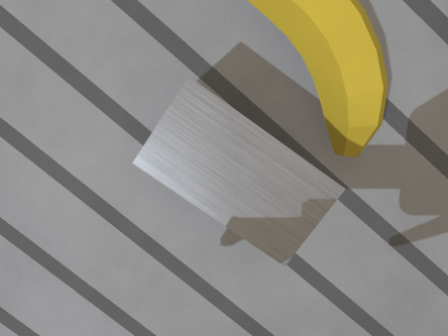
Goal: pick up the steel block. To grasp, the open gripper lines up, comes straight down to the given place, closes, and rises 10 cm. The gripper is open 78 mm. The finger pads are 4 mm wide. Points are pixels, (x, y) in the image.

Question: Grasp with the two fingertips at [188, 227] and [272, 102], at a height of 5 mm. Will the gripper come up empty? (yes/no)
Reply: no
